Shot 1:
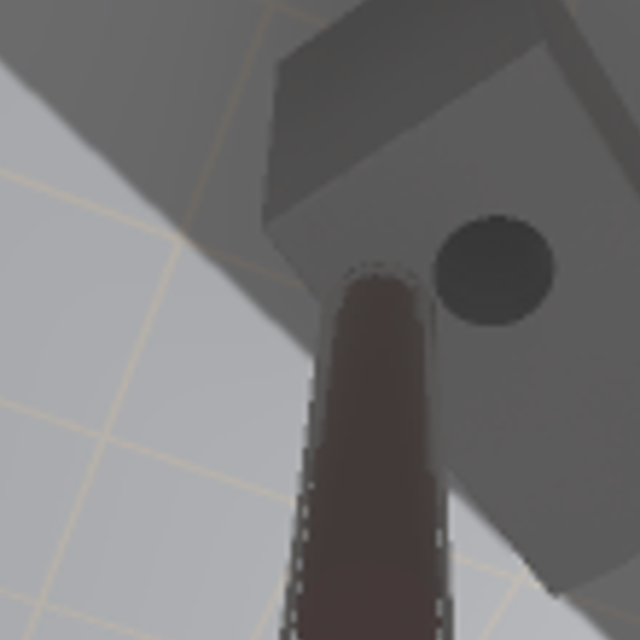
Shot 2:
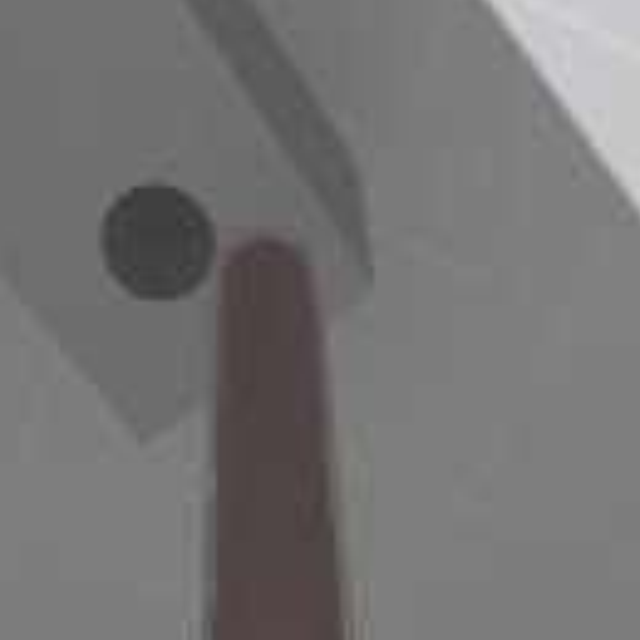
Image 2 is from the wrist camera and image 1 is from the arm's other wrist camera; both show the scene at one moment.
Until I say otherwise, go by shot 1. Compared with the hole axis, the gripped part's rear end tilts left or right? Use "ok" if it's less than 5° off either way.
ok

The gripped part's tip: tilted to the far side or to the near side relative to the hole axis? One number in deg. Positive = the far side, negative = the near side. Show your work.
If it were straight, the gripped part would be seen about 28° from end-on
It's seen about 20° from end-on
Its rear end leans 28 - 20 = 8° to the near side, so its tip points to the far side
Answer: 8
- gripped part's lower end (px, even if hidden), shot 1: (379,314)
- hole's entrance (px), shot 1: (494,272)
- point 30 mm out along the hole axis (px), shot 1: (524,464)
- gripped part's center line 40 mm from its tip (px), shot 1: (370,546)
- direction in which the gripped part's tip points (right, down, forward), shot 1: [0.03, -0.50, 0.86]
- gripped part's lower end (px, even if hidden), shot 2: (266,274)
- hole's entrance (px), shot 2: (158,244)
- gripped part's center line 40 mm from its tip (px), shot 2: (275,561)
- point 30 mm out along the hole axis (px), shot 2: (124,374)
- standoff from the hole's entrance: 7.8 mm
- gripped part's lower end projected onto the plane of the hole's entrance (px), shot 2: (268,245)
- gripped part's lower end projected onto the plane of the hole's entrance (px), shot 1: (377,271)

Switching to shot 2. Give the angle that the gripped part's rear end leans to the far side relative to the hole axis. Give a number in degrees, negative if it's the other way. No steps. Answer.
7

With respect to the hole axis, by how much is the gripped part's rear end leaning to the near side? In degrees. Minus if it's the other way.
-7

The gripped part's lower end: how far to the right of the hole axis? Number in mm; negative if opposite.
10.0
